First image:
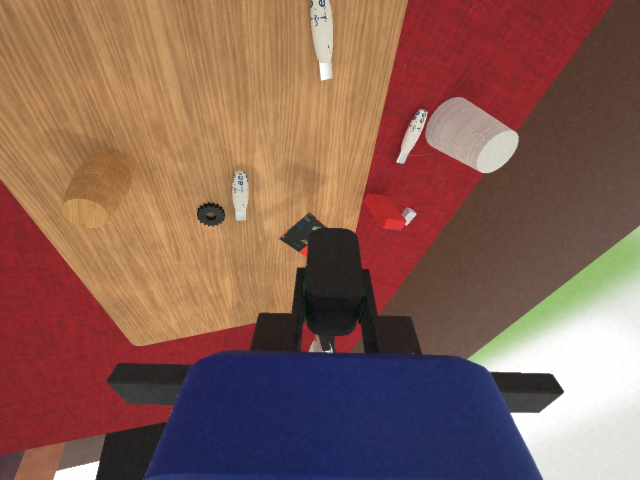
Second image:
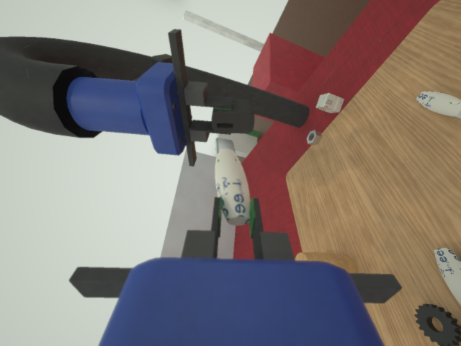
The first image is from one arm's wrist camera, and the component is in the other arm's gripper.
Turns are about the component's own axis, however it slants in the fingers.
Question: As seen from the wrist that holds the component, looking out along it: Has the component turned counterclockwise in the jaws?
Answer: No

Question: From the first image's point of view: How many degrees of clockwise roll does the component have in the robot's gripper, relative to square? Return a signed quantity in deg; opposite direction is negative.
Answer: -16

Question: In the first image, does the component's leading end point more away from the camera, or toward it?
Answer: Toward

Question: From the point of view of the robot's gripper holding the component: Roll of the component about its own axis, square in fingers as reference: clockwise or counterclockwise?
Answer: Clockwise
